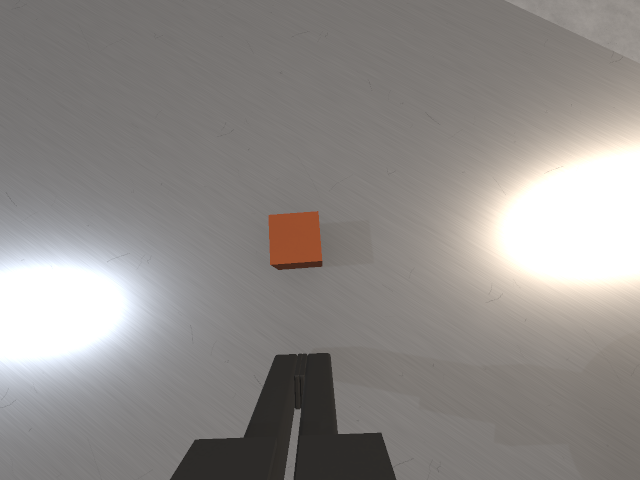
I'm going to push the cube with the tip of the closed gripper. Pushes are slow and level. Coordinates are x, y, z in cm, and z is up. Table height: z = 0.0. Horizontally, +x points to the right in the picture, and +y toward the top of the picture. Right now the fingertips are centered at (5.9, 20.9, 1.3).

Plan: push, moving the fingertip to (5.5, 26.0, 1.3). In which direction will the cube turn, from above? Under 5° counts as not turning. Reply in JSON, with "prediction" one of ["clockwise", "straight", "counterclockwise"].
{"prediction": "straight"}

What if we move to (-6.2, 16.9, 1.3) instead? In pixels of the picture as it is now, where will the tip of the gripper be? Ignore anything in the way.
(27, 464)
